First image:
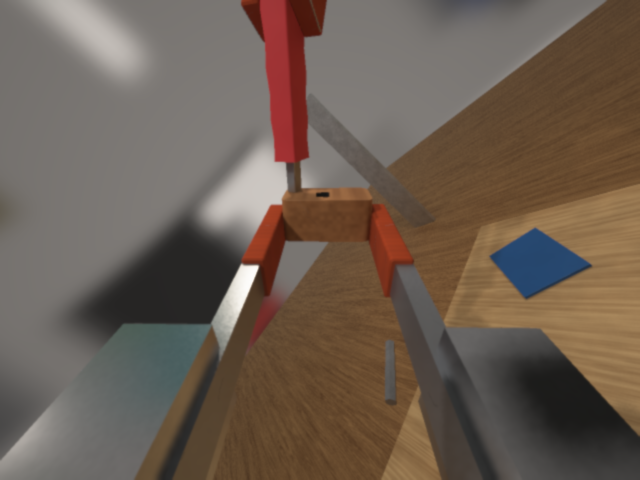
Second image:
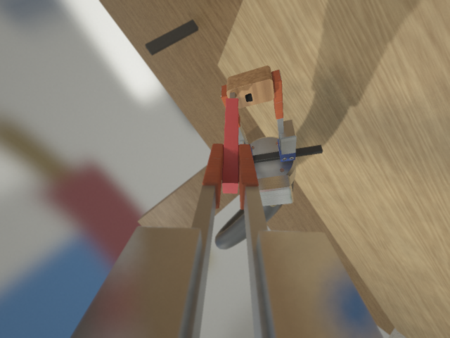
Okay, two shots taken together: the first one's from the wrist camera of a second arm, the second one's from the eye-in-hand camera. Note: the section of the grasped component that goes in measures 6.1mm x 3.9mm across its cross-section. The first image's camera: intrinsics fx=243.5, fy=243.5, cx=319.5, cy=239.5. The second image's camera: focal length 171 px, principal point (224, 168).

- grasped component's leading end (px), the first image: (294, 190)
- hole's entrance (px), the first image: (322, 194)
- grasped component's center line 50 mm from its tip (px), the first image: (284, 27)
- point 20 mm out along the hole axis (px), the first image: (322, 136)
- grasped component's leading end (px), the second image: (232, 95)
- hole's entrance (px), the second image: (248, 97)
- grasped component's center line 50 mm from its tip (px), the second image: (231, 151)
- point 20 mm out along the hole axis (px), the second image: (250, 117)
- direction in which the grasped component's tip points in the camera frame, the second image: [0.04, -0.86, 0.51]
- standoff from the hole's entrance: 0.2 mm
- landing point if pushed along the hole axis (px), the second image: (232, 95)
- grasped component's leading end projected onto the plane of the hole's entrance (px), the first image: (294, 191)
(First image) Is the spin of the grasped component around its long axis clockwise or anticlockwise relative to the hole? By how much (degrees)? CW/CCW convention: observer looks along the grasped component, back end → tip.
Can't tell exactly from this view: somewhere between 36 degrees clockwise and 5 degrees clockwise. I'd look again from closer, or from another side.
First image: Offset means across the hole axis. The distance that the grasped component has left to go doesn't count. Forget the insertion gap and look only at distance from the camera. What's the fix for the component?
Move it toward the camera.
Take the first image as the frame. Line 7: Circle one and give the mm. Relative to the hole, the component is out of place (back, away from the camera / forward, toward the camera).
Back, away from the camera, 6.2 mm
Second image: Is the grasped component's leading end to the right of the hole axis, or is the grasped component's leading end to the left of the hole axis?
left
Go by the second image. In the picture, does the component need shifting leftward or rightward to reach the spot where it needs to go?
It needs shifting rightward.
